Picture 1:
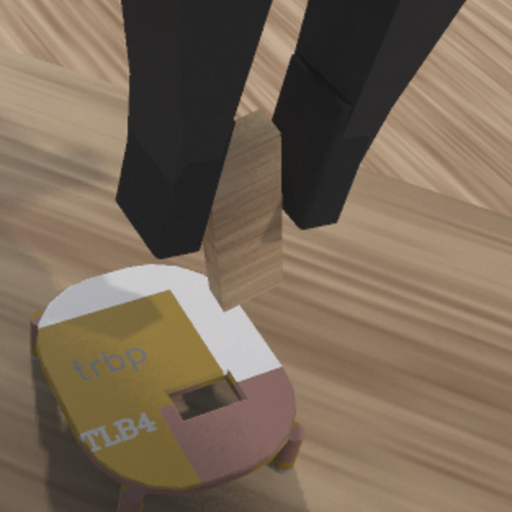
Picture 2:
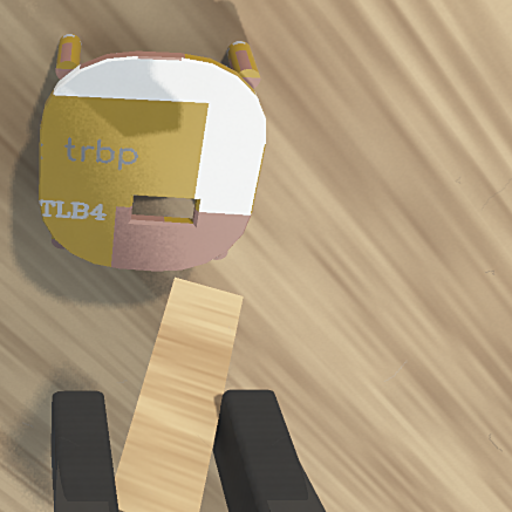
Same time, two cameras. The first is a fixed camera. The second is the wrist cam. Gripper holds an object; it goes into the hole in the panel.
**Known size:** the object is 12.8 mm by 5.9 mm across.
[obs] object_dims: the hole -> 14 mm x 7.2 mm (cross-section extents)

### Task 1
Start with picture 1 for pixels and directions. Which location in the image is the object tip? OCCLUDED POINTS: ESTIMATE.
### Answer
(246, 286)
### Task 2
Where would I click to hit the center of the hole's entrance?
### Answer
(206, 395)
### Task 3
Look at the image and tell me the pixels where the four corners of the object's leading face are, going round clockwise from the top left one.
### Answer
(209, 289), (267, 260), (283, 283), (224, 312)
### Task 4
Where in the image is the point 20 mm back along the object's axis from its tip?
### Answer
(241, 228)
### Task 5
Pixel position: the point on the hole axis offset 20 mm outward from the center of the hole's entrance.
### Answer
(219, 333)
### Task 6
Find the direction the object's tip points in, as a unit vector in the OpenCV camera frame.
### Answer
[0.11, 0.52, 0.85]
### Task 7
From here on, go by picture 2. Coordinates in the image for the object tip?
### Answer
(206, 296)
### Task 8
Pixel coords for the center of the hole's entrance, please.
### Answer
(163, 211)
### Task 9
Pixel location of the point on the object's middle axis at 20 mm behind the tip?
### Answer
(184, 385)
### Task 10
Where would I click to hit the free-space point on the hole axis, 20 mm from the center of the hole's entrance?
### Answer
(169, 275)
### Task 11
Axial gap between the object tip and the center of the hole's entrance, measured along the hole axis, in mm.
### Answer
28.0 mm
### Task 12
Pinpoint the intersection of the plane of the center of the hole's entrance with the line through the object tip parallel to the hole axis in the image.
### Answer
(192, 202)
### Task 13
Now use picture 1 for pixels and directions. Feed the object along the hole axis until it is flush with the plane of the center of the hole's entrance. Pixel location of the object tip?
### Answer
(224, 375)
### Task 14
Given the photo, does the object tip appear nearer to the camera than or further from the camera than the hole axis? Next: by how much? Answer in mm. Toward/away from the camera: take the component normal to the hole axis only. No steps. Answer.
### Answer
Further, 6.2 mm
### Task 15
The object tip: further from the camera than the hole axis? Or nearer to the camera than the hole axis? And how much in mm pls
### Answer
Further, 6.2 mm
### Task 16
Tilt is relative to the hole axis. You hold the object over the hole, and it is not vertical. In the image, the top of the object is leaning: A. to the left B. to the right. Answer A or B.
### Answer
A
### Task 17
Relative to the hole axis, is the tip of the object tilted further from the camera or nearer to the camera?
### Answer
Further
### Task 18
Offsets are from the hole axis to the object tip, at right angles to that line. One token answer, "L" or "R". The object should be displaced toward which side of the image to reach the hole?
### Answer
L
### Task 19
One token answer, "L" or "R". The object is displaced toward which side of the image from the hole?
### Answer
R
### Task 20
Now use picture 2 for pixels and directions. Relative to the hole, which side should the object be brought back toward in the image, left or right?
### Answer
Left
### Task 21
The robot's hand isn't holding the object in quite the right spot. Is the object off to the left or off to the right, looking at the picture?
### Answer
It's off to the right.
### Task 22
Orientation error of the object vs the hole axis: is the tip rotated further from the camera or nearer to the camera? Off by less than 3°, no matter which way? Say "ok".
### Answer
ok
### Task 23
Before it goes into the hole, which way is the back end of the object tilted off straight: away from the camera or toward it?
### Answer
The back end is tilted 2° away from the camera.
